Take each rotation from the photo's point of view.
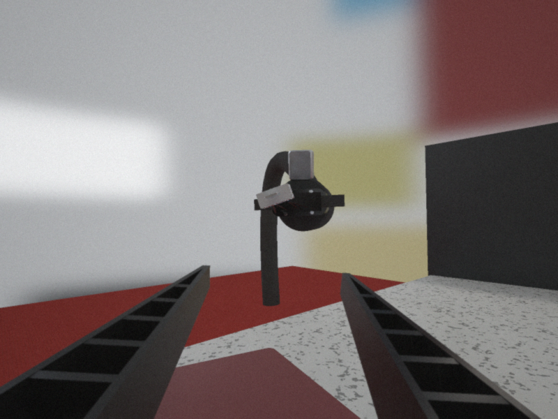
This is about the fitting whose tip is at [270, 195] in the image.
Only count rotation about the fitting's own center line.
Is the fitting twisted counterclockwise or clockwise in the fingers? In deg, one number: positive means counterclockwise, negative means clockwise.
16

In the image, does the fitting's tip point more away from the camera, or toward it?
Toward
